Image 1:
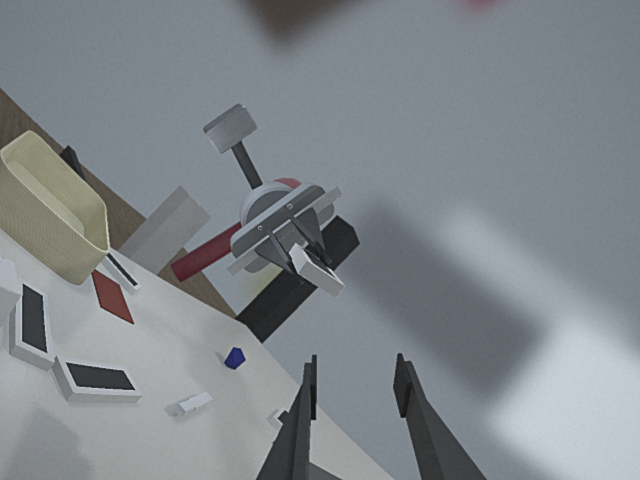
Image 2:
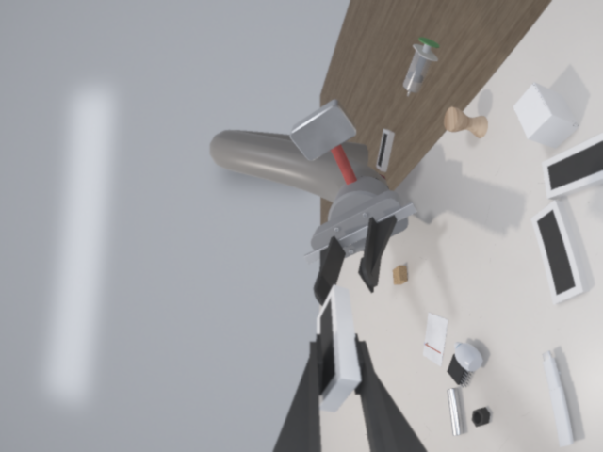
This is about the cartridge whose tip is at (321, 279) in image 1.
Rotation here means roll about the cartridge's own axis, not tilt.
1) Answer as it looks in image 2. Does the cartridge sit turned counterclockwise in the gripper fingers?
no
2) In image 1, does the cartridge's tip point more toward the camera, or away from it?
toward
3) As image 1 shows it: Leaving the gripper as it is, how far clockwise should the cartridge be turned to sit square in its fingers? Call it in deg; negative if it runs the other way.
19
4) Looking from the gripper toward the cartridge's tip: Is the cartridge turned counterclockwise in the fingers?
no
